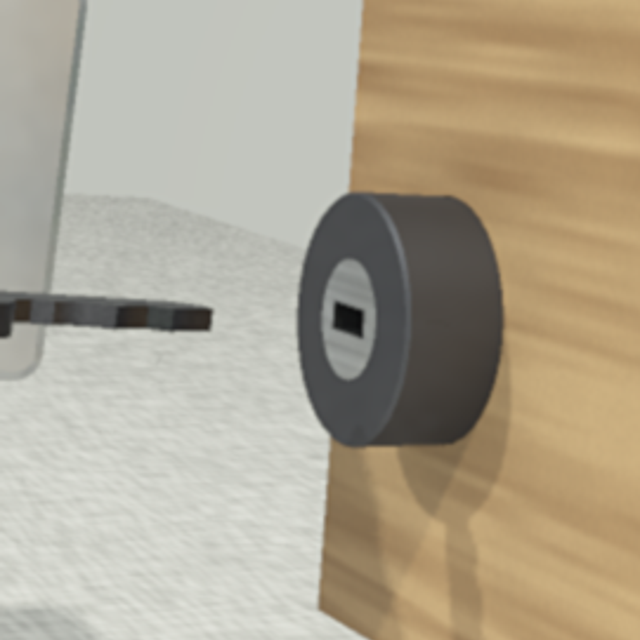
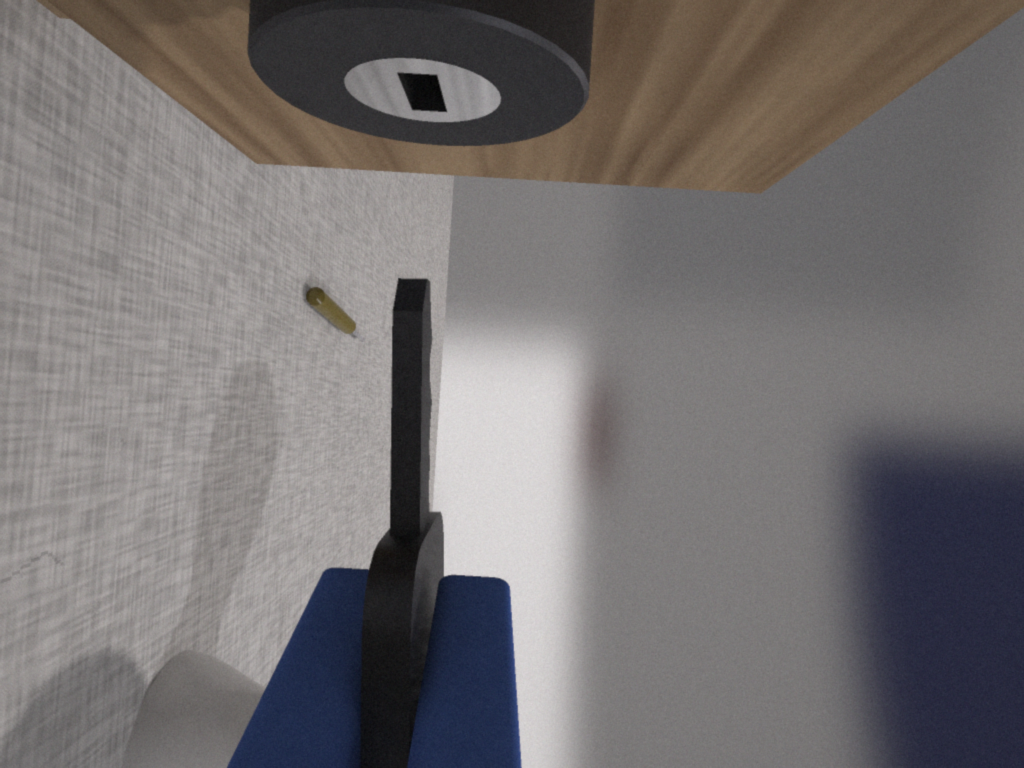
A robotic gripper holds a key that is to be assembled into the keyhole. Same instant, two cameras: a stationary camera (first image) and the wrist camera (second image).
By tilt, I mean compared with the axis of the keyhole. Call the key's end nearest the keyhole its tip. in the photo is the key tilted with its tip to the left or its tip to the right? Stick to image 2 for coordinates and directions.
left
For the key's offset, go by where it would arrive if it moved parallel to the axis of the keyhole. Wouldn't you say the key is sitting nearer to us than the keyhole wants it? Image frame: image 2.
No
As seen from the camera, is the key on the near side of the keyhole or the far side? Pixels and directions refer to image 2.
far
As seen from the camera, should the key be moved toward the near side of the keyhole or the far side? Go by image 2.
near
